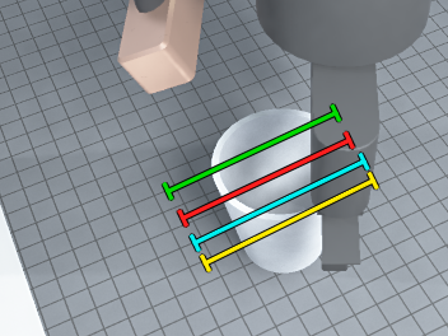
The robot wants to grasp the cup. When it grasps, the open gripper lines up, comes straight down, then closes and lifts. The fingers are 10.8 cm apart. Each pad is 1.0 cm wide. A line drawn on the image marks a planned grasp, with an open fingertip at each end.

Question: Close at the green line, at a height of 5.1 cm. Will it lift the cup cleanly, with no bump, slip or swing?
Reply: No
